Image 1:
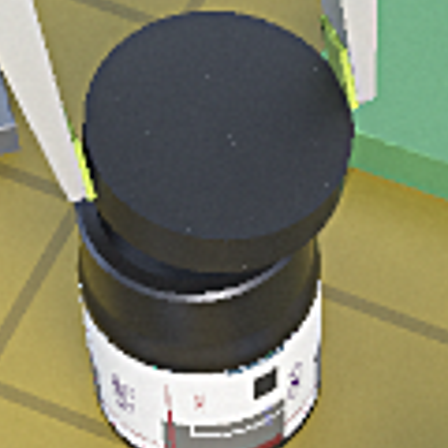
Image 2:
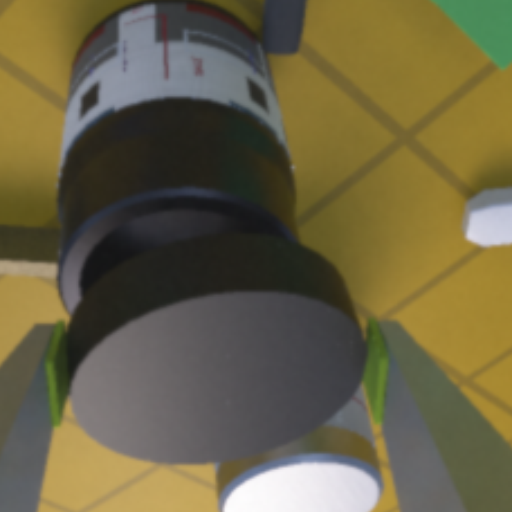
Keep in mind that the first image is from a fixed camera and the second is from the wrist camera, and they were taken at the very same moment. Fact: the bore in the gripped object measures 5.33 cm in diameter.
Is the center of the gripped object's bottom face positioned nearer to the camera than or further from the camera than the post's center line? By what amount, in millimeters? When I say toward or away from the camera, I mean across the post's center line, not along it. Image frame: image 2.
0 mm
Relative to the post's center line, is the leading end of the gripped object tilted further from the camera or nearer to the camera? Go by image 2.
Nearer
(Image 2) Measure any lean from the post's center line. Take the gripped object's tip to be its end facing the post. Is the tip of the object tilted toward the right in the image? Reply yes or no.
no
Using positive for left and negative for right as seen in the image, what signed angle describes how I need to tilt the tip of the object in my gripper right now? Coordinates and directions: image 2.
-5°
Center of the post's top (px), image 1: [193, 197]
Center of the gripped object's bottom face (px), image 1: [214, 158]
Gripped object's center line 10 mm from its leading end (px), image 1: [217, 132]
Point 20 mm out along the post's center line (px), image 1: [189, 144]
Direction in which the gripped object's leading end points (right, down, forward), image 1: [-0.10, 0.44, 0.89]
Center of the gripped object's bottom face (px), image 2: [210, 332]
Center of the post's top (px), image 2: [181, 287]
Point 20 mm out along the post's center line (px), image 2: [185, 361]
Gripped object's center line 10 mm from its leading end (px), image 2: [218, 372]
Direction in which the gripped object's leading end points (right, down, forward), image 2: [-0.15, -0.63, 0.76]
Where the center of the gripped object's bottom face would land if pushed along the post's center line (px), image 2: [206, 286]
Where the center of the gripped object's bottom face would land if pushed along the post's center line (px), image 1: [216, 191]
